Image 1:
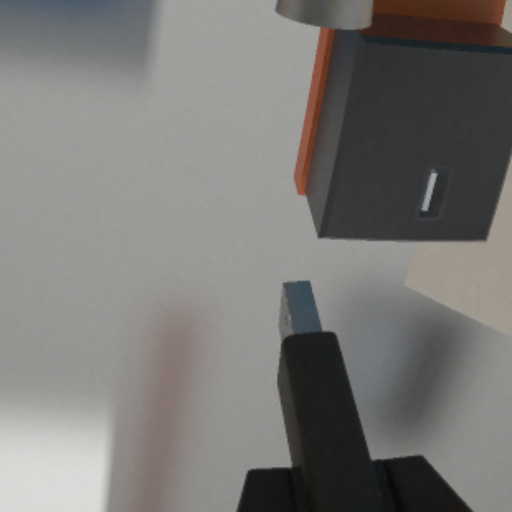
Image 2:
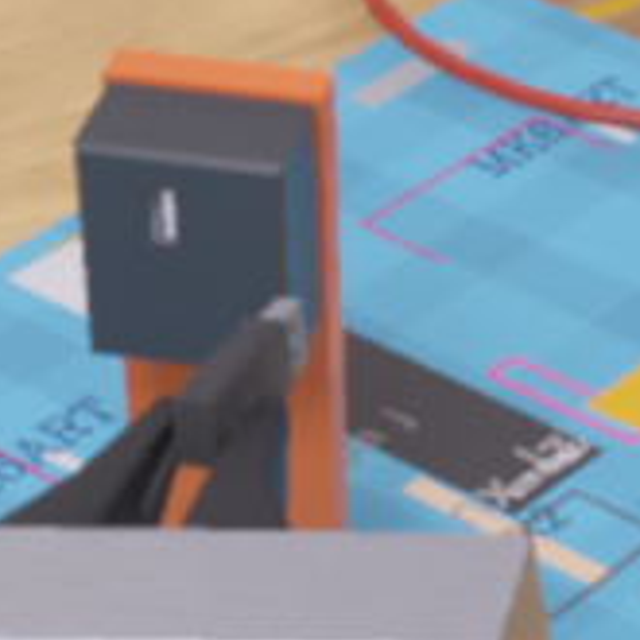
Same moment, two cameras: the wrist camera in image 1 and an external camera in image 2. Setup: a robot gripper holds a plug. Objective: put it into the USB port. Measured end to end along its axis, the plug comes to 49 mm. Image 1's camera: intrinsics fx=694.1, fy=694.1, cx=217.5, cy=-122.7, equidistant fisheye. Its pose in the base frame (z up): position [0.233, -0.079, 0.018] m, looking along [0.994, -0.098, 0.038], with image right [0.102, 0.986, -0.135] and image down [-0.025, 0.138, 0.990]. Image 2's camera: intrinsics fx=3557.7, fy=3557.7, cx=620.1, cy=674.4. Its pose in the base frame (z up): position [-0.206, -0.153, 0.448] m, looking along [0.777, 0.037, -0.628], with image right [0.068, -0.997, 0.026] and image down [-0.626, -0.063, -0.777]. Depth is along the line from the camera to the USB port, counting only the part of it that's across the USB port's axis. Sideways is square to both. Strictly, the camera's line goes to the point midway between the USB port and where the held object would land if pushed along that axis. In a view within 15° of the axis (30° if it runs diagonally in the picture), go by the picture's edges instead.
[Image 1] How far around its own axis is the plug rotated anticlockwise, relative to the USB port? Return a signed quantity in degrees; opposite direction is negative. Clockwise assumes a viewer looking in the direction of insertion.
8
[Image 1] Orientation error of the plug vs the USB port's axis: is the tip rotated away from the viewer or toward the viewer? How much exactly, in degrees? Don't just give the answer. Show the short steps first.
Tip at [293, 303]
30 mm back along its center line: [326, 451]
If it were straight, that would be at [317, 430]
The difference has a component of 27.5 px away from the viewer
At about 4.56 px/mm, that's 27.5 / 4.56 = 6.0 mm
Its tail end leans asin(6.0 / 30) = 12° that way, so its tip points toward the viewer
Final answer: 12° toward
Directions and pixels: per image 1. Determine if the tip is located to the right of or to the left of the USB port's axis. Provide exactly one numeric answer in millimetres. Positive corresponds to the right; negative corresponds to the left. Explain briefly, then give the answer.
Tip at [293, 303], USB port at [434, 193]
Gap along the axis ≈ 37.8 mm
Pushed straight in, it lands at [274, 199]
Its miss has a component of 150.4 px to the left
Scale that way ≈ 4.62 px/mm
Offset = 150.4 / 4.62 = 32.6 mm
Final answer: -32.6
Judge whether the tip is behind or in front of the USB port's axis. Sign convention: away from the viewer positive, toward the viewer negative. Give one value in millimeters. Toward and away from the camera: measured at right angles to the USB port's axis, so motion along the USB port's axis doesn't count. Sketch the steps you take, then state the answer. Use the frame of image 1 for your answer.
Image 1: tip at [293, 303], USB port at [434, 193]
Image 2: tip at [293, 329], USB port at [163, 216]
Let g be the gap along the axis, d the offset away from image 1's camera, and s the offset to the right in image 1
s ≈ -32.5 mm
In image 1 it looks 4.0 mm out along the axis: 0.56 g + 0.82 d + 0.15 s = 4.0
In image 2 it looks 6.4 mm out along the axis: 0.59 g - 0.43 d + 0.68 s = 6.4
Solving: g = 37.5 mm, d = -14.8 mm
Final answer: -14.8
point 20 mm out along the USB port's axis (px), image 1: [463, 238]
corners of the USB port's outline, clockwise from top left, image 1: [430, 168], [450, 169], [437, 217], [417, 217]
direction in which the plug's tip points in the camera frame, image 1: [-0.07, -0.23, 0.97]
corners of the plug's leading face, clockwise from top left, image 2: [277, 298], [301, 298], [308, 360], [284, 359]
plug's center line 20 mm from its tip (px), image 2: [254, 370]
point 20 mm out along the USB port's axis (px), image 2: [133, 271]
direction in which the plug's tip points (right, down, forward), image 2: [0.26, -0.45, 0.86]
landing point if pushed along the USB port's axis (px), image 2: [343, 222]
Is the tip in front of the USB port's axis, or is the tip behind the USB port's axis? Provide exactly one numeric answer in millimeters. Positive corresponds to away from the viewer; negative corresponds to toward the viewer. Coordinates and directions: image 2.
-18.3
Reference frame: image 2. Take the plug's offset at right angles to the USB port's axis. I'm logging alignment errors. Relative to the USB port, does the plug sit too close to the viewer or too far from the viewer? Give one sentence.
It sits too close to the viewer.
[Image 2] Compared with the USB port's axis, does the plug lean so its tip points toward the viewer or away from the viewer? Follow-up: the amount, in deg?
8° away
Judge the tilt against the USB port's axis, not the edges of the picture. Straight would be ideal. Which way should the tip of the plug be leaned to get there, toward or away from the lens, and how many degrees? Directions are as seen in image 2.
Toward the lens, 8°
